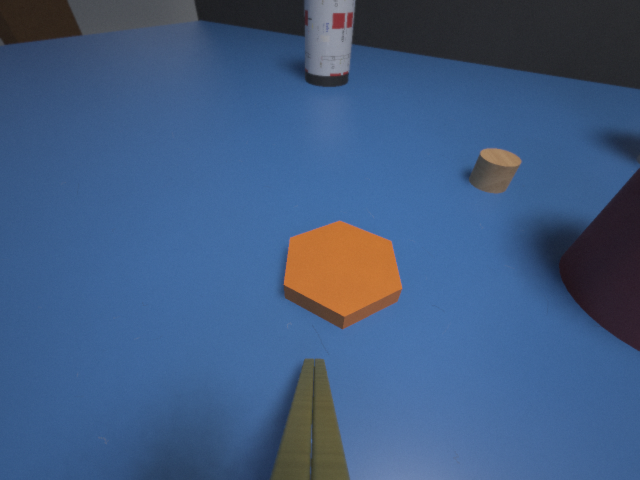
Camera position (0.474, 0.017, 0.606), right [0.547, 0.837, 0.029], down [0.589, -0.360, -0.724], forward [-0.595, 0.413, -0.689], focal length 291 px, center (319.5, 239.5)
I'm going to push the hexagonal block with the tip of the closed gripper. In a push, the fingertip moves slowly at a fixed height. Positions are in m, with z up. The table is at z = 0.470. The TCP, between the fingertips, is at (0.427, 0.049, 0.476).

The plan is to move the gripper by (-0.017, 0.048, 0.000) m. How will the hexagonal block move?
It slides, and turns counterclockwise by about 25° (seen from above).
